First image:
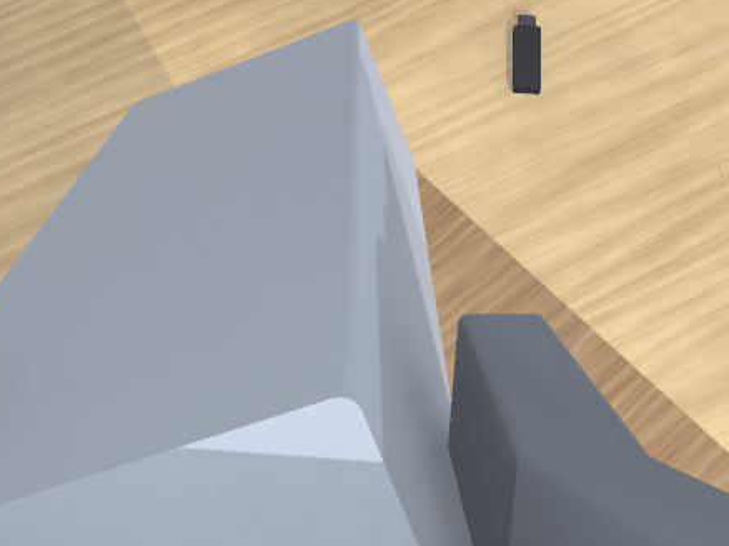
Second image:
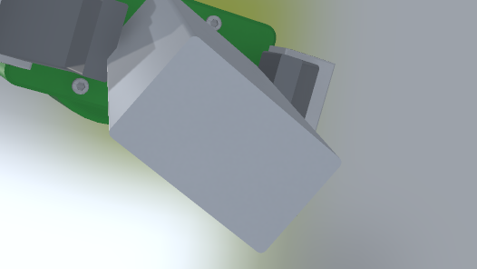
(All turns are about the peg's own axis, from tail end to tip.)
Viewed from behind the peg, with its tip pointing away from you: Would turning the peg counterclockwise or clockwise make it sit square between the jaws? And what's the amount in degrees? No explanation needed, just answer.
Clockwise, 23°
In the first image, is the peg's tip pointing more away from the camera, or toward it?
Away
